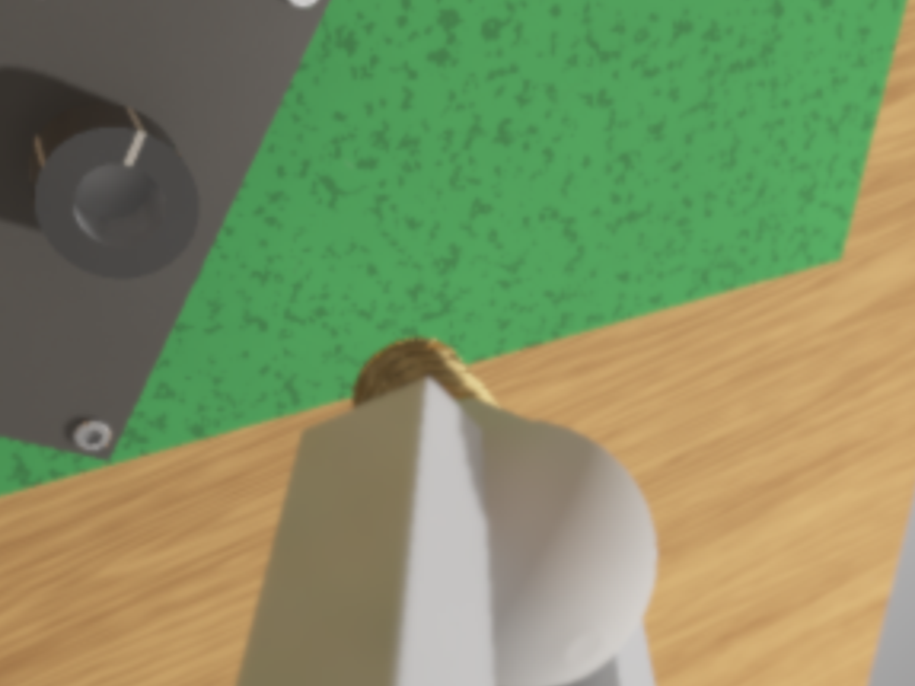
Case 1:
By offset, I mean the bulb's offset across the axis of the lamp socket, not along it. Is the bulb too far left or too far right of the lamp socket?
right
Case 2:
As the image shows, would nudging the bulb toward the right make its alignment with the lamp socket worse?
Yes
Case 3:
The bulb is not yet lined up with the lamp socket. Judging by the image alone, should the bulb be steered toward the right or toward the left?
Toward the left
